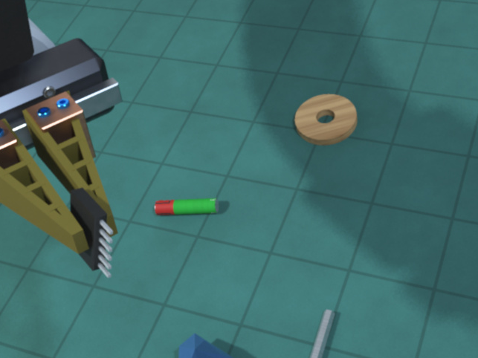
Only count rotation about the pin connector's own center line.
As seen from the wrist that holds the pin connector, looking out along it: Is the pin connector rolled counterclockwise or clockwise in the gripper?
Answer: Counterclockwise

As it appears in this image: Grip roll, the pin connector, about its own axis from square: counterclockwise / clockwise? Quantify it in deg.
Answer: Clockwise, 17°
